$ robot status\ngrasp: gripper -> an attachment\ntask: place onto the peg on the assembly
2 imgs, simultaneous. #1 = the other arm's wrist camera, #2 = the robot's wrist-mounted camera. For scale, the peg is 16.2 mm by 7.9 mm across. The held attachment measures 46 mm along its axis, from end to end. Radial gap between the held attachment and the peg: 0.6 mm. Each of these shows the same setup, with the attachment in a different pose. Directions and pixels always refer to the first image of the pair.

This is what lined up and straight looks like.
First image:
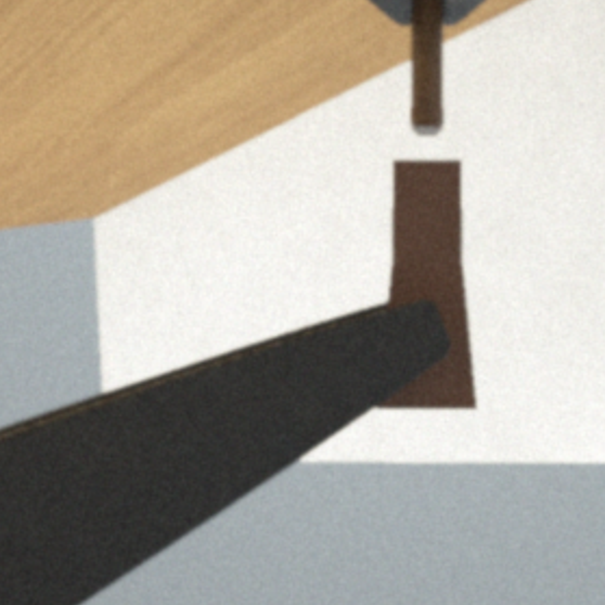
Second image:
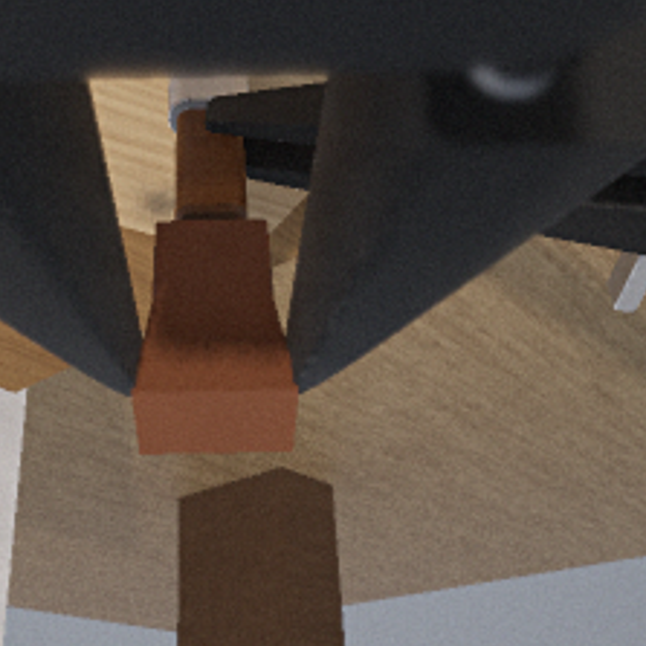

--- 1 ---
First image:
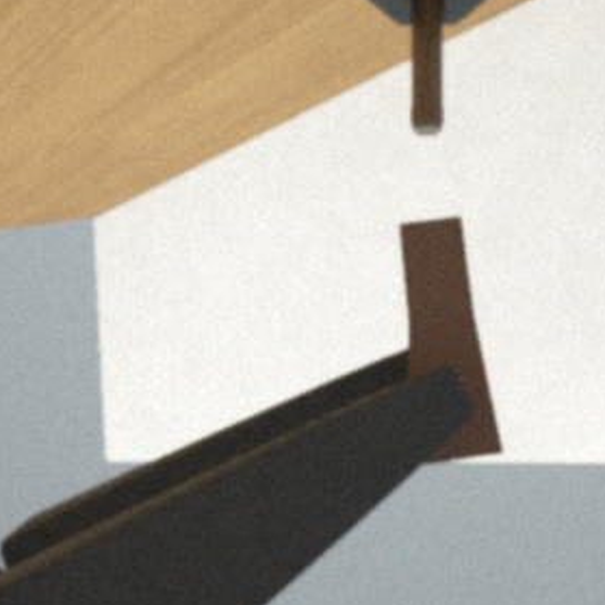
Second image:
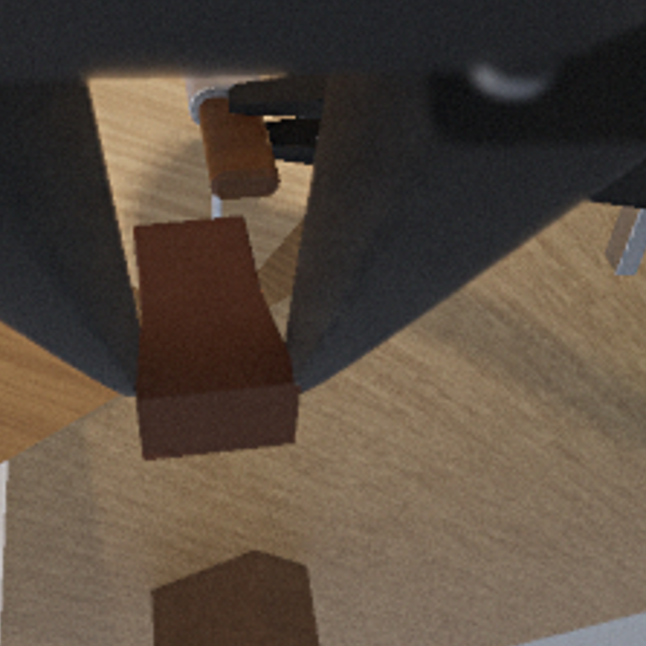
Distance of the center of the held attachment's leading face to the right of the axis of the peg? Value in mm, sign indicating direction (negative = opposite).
1

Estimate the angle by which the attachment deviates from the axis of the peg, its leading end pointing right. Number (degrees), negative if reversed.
-7

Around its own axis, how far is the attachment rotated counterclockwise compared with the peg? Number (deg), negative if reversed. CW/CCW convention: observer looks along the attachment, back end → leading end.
0

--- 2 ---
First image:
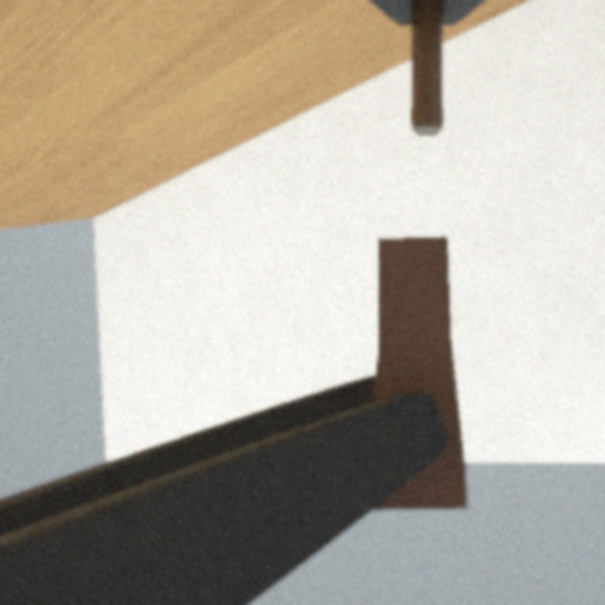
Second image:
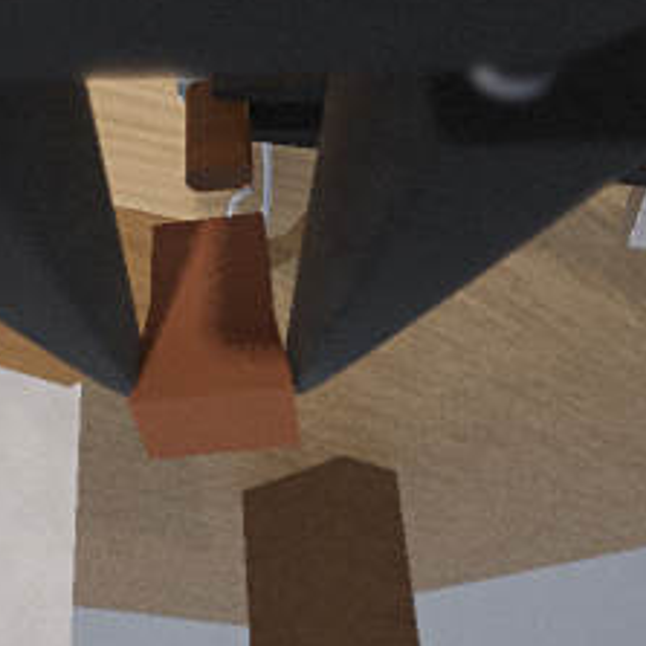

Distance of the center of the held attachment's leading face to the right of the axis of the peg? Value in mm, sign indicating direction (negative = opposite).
-3

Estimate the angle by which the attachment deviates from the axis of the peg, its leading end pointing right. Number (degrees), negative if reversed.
-1

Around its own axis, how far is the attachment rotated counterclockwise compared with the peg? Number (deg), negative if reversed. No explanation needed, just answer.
2

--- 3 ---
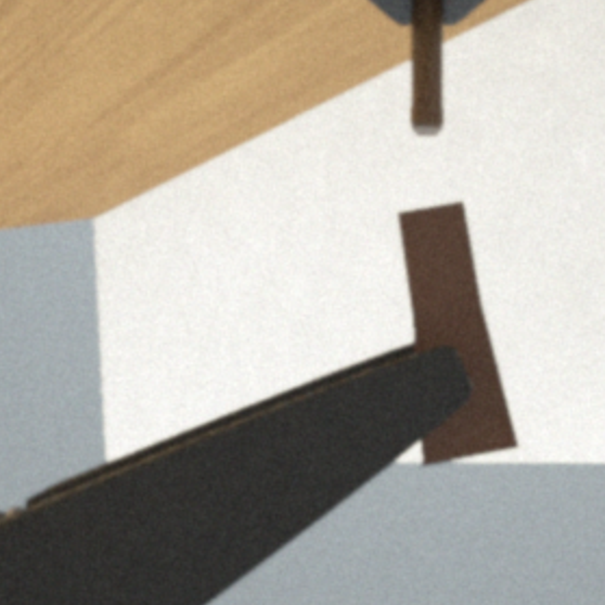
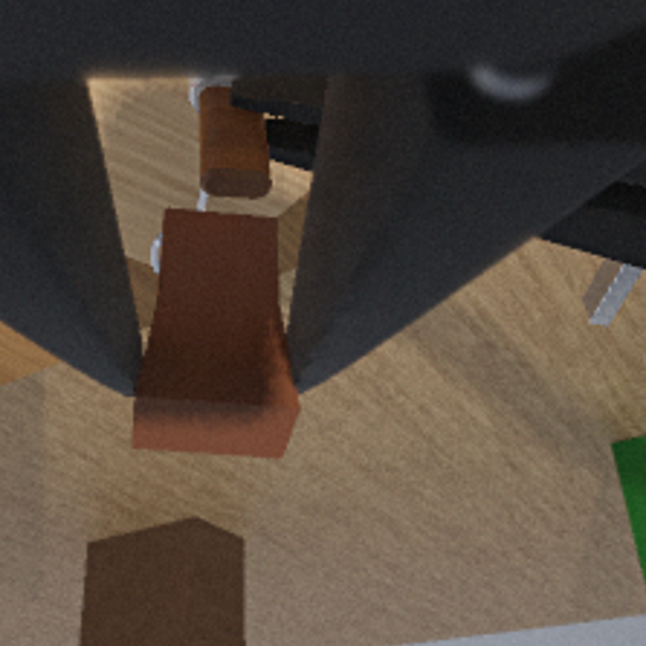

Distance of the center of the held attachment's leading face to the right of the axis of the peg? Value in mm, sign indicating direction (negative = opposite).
1

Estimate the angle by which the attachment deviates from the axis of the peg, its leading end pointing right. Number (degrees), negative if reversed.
-9

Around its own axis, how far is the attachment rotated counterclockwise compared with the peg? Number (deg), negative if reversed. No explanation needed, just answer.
0

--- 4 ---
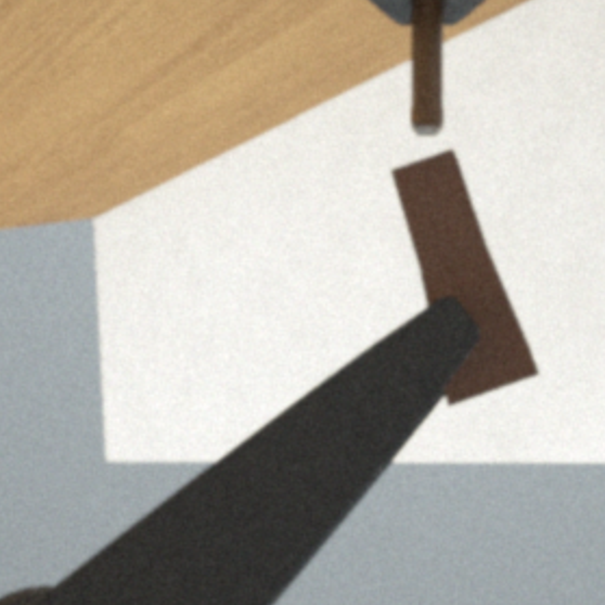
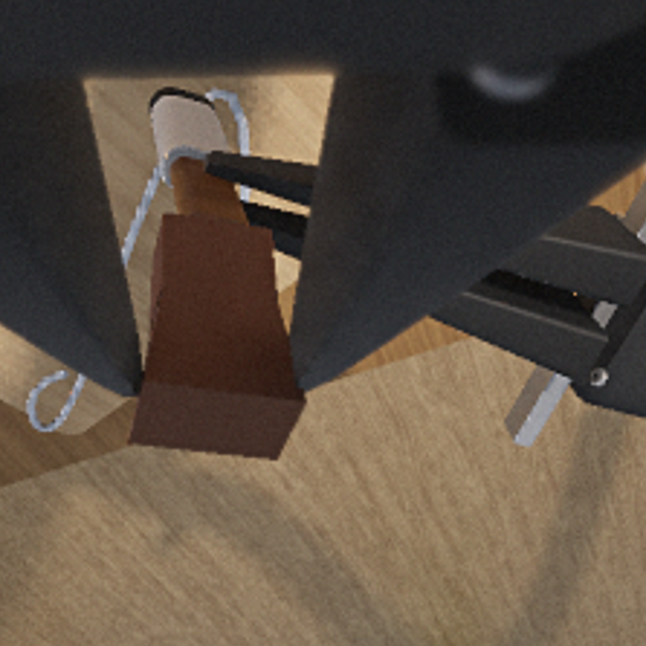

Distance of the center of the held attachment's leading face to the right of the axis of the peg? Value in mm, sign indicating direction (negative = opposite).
0

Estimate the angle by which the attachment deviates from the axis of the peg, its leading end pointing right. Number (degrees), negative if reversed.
-18

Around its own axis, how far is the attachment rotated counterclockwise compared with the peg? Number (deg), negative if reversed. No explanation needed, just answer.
6

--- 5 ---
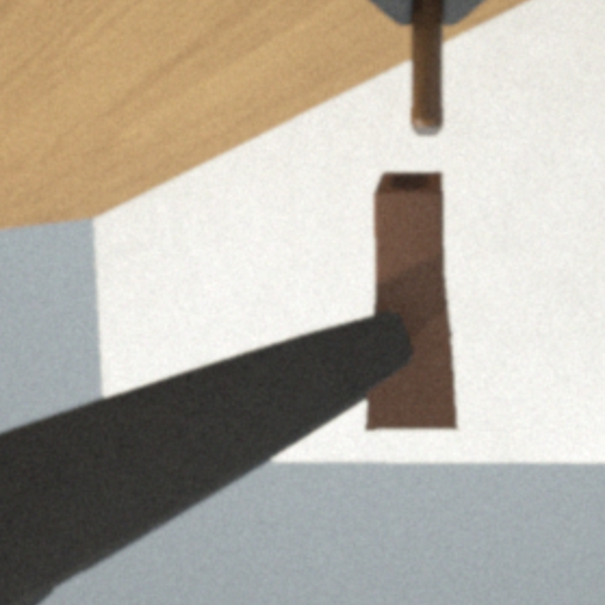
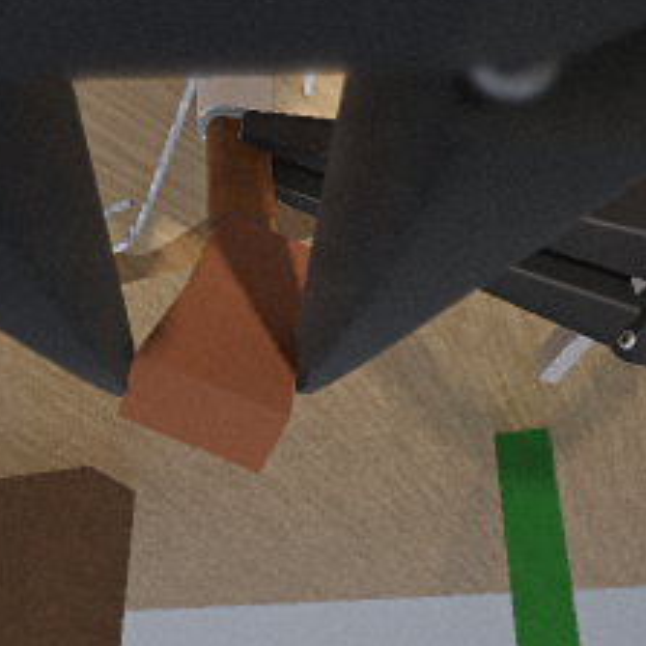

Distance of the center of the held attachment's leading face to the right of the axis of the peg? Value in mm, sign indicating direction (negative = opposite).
-4

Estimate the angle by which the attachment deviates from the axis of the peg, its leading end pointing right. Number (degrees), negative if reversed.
-1

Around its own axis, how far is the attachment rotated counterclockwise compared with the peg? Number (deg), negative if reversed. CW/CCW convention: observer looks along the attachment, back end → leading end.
1
